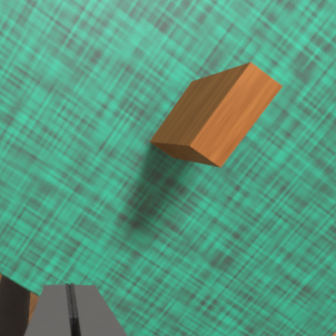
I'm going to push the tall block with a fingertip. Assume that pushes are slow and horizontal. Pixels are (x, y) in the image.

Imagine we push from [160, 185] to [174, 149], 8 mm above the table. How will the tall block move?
It slides along with almost no turn.
